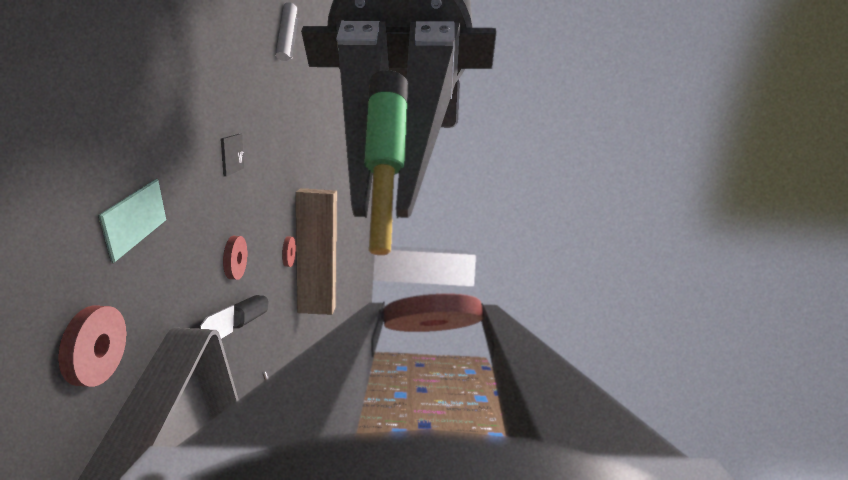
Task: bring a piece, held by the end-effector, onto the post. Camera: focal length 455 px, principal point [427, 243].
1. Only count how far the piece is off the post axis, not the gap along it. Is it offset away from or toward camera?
Toward
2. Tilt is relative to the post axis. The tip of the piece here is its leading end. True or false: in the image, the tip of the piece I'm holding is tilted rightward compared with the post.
False
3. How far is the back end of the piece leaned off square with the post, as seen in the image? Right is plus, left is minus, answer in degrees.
4.8°
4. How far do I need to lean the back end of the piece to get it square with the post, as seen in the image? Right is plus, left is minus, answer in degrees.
-4.8°
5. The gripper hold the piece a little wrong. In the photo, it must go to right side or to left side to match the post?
Left side
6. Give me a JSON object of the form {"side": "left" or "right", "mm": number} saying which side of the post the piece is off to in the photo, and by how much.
{"side": "right", "mm": 17.4}
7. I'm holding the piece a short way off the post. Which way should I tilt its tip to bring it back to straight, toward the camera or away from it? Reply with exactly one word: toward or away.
toward
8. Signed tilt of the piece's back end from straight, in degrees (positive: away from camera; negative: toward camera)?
-3.3°
